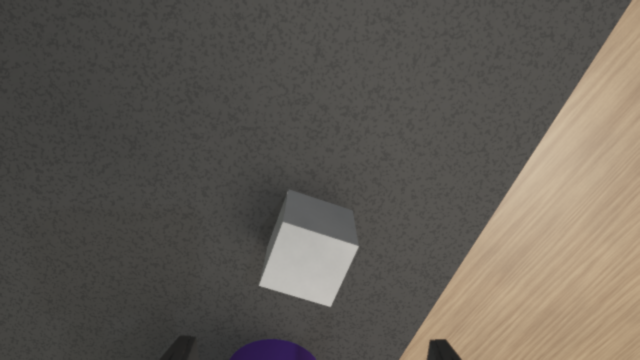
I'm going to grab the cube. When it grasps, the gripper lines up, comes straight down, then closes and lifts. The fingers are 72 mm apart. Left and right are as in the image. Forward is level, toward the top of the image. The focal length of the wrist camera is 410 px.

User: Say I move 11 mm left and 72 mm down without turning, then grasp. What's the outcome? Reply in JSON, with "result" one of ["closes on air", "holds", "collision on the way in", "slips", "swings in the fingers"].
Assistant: {"result": "holds"}
